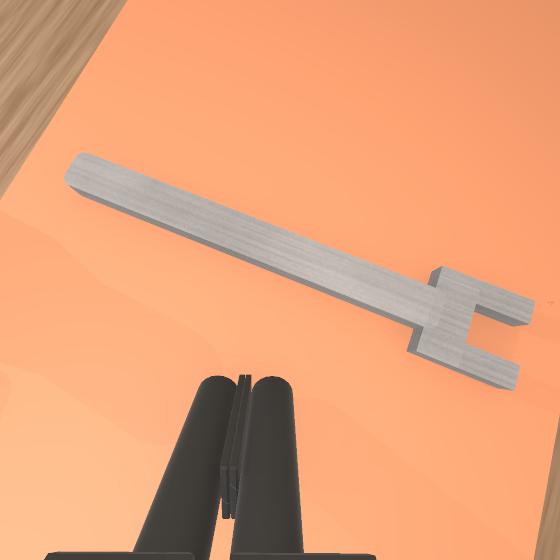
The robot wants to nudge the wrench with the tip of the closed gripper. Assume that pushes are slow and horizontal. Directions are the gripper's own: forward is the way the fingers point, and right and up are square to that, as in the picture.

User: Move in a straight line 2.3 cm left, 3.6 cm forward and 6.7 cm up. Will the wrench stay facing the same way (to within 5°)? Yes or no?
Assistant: No

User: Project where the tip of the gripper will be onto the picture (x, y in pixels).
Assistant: (193, 183)

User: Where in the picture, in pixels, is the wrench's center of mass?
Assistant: (304, 261)

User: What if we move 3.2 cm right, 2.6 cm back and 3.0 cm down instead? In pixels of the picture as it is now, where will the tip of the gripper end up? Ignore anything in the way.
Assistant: (351, 544)

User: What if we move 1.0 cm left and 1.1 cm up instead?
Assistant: (212, 361)

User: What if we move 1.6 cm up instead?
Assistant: (245, 349)

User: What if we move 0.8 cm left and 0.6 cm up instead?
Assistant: (220, 377)
